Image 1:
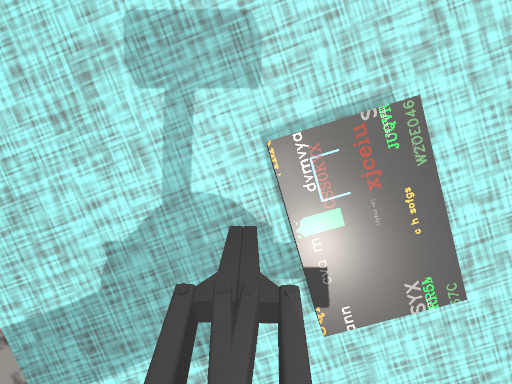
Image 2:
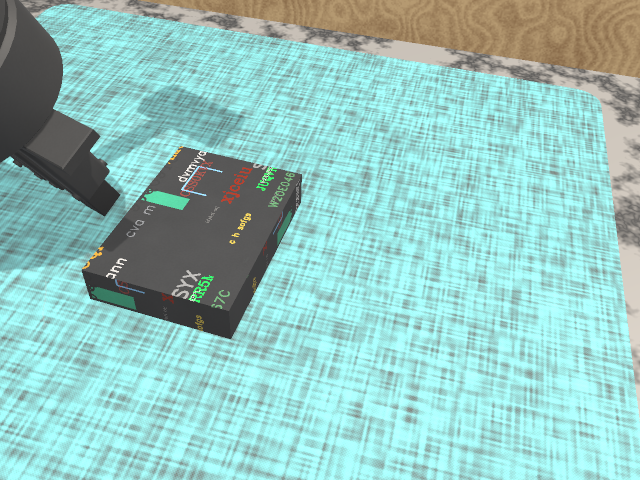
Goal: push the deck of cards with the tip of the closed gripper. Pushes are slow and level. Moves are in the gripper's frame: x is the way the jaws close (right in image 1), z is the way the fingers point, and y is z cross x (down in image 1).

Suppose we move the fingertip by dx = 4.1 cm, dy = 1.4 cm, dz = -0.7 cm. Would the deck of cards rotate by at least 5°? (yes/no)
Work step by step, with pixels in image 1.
The push goes from (243, 236) to (322, 265).
In image 1, it goes mostly right.
The center of mass is at (361, 218).
The push's line passes below the center of mass.
Pushing right, below the center of mass, turns it counterclockwise.
Answer: yes

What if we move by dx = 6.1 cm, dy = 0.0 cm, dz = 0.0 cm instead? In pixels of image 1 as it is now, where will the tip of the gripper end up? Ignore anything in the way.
(362, 237)

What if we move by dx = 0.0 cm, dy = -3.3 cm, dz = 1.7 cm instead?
(243, 164)
